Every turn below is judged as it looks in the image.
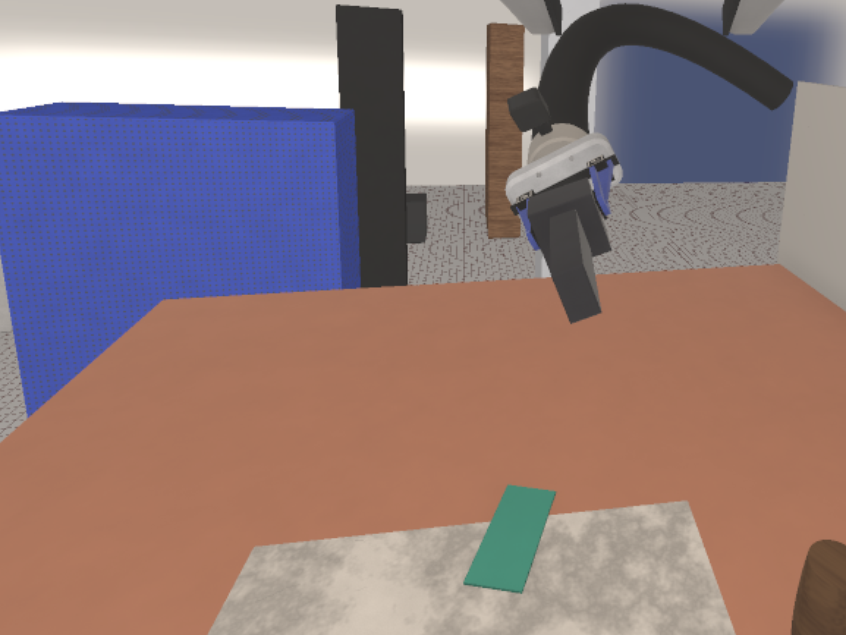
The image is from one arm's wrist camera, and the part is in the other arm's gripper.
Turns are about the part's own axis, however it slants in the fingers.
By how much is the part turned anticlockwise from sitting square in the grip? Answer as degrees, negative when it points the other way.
-8.1
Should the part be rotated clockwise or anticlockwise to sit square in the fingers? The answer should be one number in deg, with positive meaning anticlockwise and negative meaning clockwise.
8.1
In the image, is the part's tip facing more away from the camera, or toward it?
Toward
